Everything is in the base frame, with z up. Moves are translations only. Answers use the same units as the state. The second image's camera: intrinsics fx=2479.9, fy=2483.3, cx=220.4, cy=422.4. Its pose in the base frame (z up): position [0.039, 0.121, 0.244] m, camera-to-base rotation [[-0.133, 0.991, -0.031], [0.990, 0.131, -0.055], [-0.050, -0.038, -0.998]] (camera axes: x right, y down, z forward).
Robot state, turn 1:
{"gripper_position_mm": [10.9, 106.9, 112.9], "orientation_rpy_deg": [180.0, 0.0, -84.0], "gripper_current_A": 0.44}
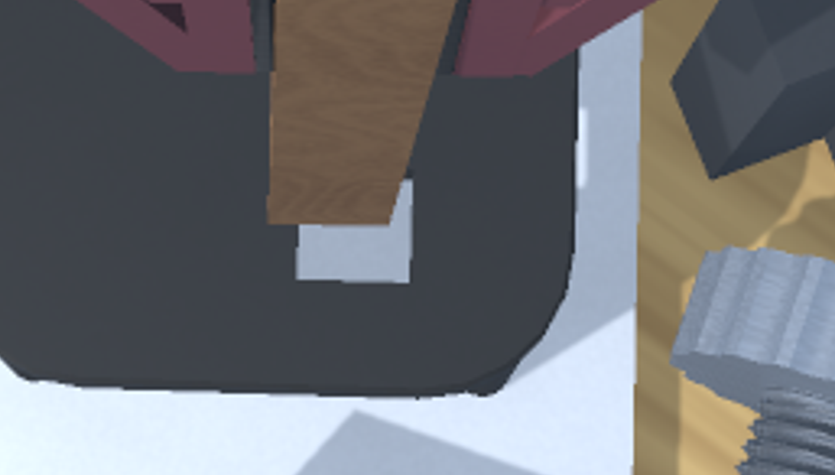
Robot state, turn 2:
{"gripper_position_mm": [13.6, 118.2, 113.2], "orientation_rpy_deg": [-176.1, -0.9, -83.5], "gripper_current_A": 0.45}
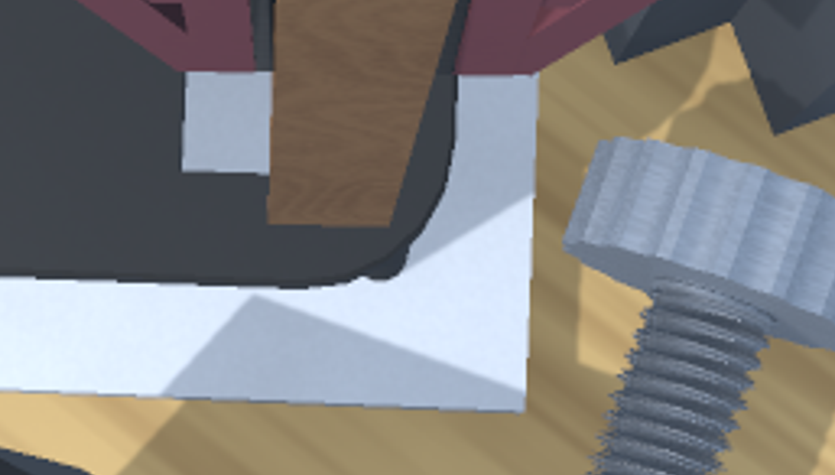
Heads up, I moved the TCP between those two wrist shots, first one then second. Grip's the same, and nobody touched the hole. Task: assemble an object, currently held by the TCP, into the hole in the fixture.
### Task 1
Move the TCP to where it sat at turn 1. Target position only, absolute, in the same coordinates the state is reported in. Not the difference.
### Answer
[10.9, 106.9, 112.9]
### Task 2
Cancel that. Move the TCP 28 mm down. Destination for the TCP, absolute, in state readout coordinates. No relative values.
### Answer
[13.6, 118.2, 85.2]
